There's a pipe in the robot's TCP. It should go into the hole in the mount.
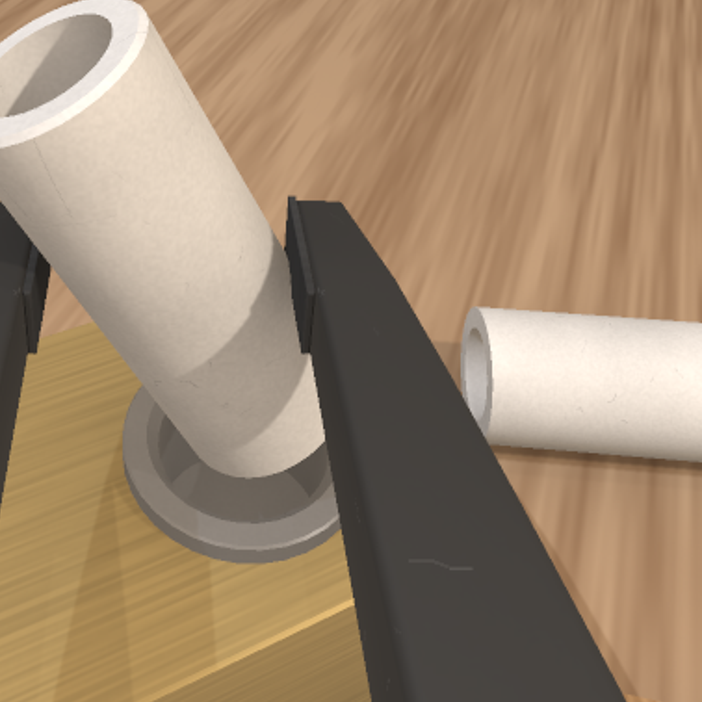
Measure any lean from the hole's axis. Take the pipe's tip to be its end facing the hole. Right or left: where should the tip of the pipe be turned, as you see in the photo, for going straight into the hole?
left
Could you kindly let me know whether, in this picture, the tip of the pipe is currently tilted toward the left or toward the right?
The tip is tilted toward the right.
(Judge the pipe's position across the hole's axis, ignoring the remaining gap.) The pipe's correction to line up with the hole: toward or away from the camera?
Away
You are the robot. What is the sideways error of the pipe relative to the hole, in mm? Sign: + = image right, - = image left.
+3 mm
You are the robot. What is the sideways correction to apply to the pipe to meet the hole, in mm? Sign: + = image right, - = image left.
-3 mm
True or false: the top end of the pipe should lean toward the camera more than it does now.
False
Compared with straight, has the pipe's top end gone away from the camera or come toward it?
Toward
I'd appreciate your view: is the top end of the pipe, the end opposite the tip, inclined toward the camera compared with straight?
Yes
